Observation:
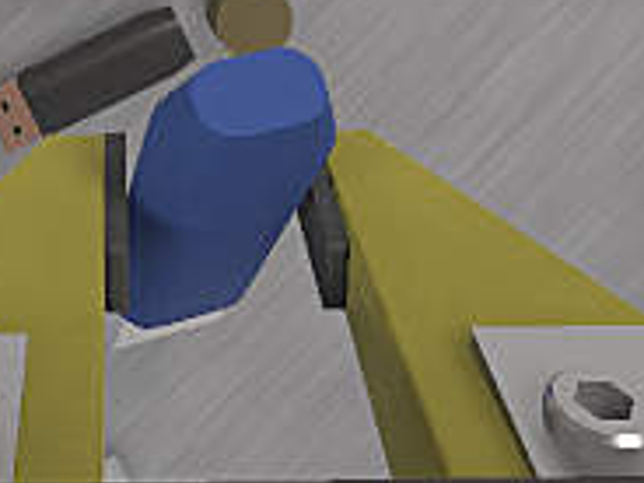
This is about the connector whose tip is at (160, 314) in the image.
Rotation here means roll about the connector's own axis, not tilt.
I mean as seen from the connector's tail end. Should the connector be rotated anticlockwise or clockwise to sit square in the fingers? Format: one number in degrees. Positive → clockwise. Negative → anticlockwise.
17
